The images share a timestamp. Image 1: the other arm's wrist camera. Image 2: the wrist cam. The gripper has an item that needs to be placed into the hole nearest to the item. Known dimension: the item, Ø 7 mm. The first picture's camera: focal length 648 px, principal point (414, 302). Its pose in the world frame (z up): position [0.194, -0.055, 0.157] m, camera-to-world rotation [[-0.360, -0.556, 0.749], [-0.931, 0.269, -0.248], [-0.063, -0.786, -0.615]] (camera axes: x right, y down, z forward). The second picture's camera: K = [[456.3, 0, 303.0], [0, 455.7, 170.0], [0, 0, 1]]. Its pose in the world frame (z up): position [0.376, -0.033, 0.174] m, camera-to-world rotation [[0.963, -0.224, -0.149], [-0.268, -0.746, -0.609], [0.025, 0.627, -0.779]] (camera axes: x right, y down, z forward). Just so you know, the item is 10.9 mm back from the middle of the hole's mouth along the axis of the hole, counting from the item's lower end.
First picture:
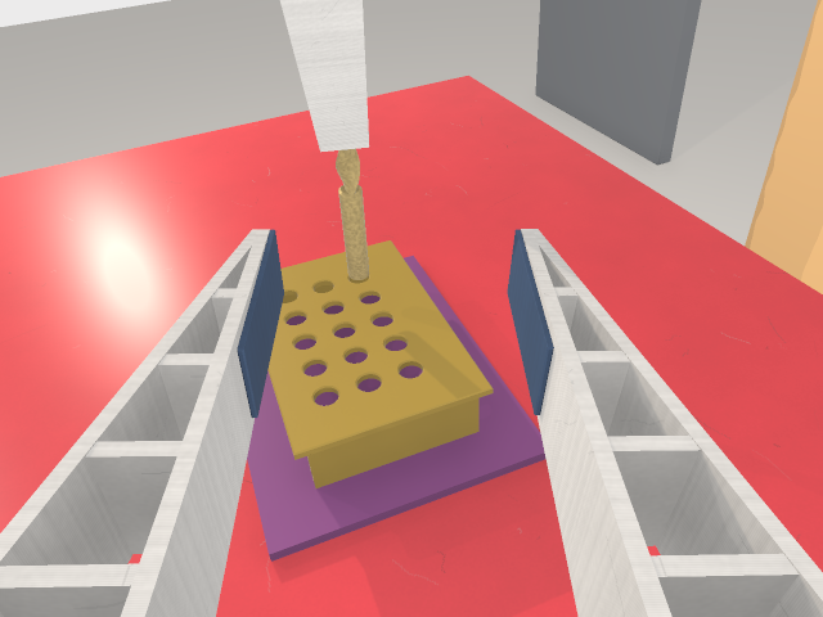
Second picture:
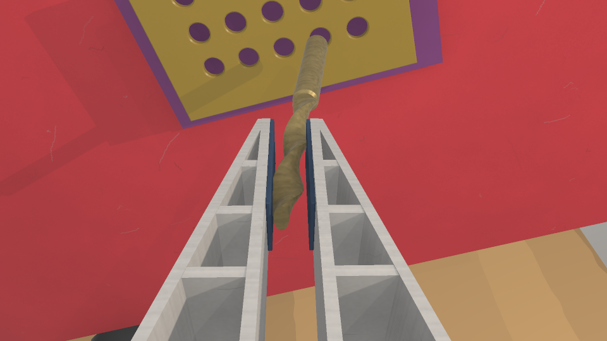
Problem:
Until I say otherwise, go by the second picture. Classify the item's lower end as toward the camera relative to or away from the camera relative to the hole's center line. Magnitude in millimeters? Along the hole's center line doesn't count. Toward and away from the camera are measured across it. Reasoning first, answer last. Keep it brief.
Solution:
The second picture: leading end at (317, 44), hole at (320, 38)
The first picture: leading end at (359, 274), hole at (370, 296)
Let g be the gap along the axis, d the offset away from the second picture's camera, and s the offset to the right in the second picture
s ≈ -1.3 mm
In the second picture it looks 1.6 mm out along the axis: 0.39 g + 0.92 d + 0.01 s = 1.6
In the first picture it looks 7.7 mm out along the axis: 0.8 g + 0.06 d + 0.6 s = 7.7
Solving: g = 10.8 mm, d = -2.8 mm
Answer: toward, 2.8 mm
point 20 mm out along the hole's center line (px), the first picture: (363, 248)
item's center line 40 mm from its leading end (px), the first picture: (348, 173)
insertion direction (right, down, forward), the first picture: [0.06, 0.79, 0.61]
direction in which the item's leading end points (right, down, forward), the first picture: [0.01, 0.70, 0.72]
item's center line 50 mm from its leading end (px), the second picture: (298, 135)
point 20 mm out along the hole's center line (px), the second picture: (323, 64)
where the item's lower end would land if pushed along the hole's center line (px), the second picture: (315, 31)
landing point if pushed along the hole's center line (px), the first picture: (362, 300)
